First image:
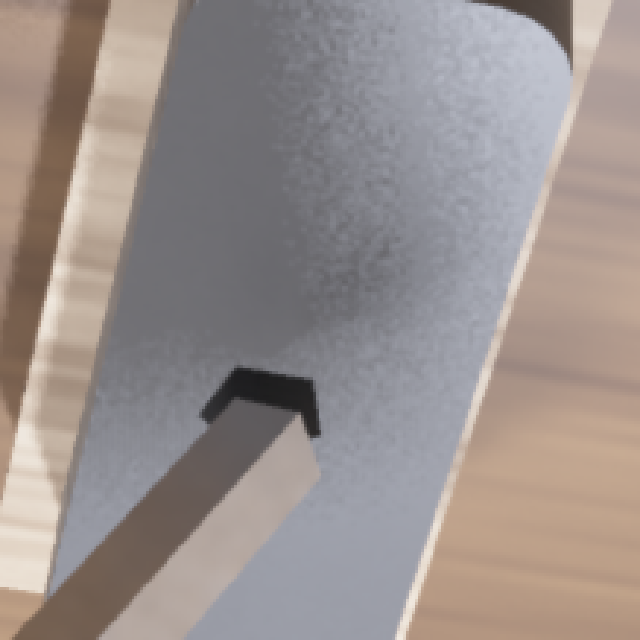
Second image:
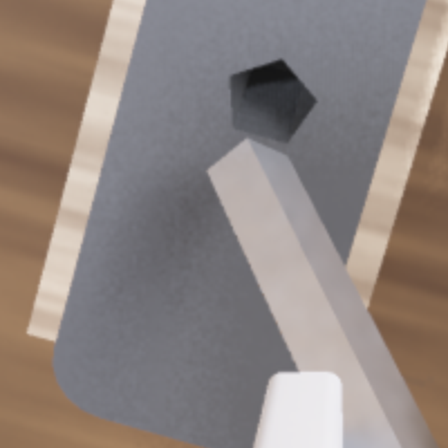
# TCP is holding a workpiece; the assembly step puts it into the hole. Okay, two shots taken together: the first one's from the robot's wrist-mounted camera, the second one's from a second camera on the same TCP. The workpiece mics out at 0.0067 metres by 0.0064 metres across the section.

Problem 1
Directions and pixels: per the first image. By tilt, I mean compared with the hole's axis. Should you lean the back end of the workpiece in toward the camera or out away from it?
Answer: away

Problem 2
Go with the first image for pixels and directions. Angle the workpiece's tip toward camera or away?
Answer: toward

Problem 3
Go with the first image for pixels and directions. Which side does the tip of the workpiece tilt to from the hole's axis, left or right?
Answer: Right

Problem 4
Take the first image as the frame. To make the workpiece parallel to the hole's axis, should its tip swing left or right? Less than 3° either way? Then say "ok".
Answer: Left

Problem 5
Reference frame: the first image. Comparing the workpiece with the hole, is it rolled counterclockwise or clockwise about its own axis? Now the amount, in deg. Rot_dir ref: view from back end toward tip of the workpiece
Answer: 16° counterclockwise

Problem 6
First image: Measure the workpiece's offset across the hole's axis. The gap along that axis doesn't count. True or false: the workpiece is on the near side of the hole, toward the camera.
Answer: True

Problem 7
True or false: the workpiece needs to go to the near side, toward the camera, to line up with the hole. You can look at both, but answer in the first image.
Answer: False
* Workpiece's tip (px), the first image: x=271, y=444
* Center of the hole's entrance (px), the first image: x=263, y=411
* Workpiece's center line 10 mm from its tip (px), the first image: x=186, y=539
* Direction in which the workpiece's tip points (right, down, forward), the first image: [0.32, -0.34, 0.89]
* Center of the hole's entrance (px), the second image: x=269, y=101
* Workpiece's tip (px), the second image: x=246, y=171
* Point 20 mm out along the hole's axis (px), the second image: x=239, y=206
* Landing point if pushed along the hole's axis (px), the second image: x=255, y=139
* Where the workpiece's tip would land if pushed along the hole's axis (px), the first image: x=280, y=368

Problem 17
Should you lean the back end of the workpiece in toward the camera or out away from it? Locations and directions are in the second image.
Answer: toward

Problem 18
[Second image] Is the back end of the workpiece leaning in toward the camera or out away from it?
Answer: away
